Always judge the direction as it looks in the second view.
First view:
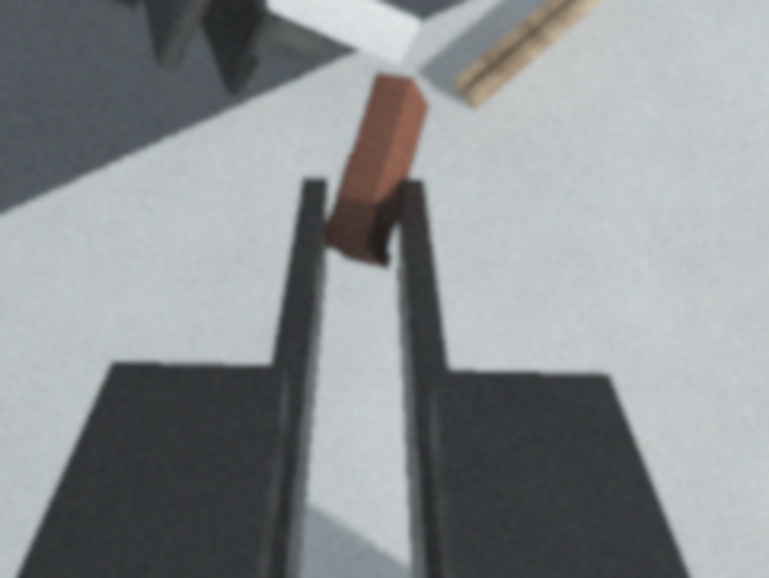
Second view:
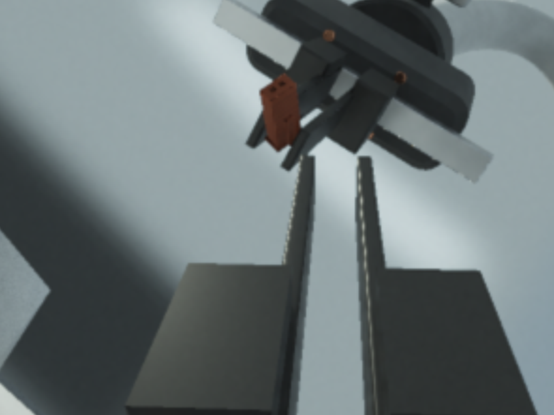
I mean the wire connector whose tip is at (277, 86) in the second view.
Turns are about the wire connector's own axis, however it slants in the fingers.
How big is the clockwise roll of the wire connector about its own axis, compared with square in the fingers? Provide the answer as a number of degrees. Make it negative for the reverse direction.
18
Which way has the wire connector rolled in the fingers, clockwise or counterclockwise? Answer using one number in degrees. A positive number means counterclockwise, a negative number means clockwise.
-18
